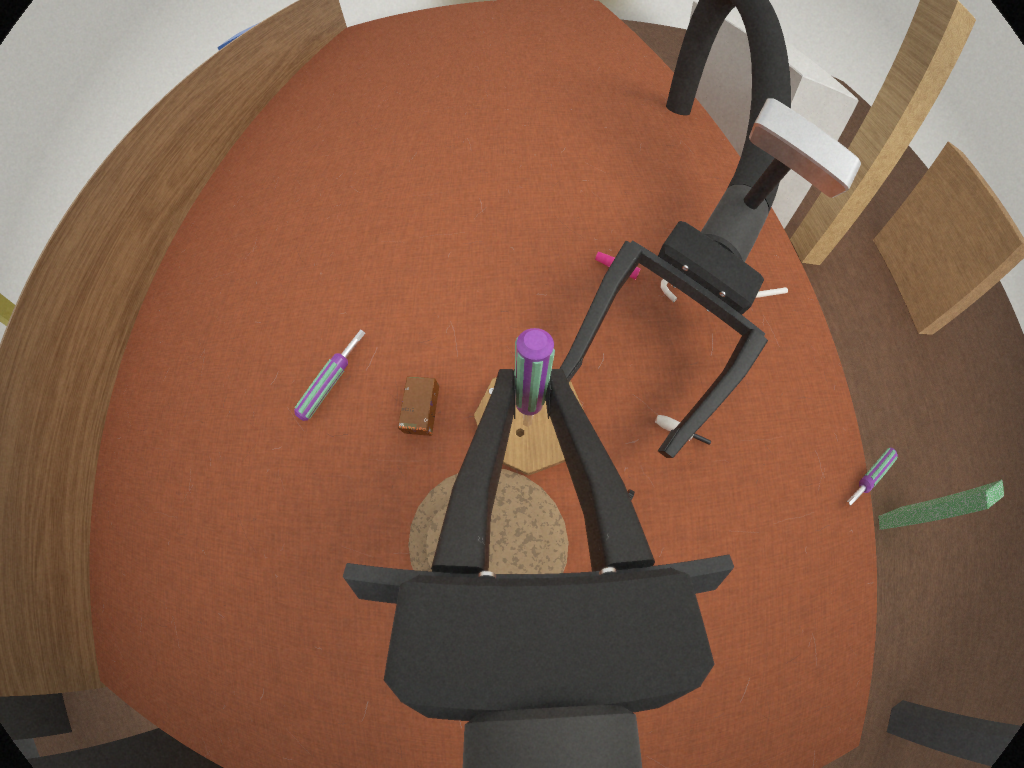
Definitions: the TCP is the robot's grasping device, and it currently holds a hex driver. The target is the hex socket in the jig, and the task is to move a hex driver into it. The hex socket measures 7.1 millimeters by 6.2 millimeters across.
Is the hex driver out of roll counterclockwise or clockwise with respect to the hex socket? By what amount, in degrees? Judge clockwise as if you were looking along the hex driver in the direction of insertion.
Hard to tell from this view: somewhere between 13 deg clockwise and 15 deg counterclockwise. A closer look or another angle would help.
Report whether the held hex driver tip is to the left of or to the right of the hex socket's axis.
right
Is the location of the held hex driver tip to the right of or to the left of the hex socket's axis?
right
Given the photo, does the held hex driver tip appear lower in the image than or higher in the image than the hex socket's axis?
lower
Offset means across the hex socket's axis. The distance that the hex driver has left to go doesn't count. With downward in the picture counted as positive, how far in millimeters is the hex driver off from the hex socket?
+3.8 mm
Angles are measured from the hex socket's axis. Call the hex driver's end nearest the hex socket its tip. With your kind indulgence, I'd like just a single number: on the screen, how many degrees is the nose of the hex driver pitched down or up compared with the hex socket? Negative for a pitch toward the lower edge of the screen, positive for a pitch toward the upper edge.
-4°
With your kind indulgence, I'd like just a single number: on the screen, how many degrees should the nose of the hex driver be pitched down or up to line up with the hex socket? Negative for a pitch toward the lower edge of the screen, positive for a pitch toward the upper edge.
+4°
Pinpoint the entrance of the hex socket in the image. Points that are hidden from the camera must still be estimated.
[520, 432]
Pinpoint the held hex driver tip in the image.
[527, 422]
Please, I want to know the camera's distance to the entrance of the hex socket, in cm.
29.2 cm
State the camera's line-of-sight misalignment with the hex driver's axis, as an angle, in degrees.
21 deg
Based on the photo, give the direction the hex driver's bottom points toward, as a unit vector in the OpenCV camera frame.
[0.00, 0.44, 0.90]
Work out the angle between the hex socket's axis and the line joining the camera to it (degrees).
15 deg
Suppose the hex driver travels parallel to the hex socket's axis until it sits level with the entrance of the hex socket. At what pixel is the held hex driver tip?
[528, 437]
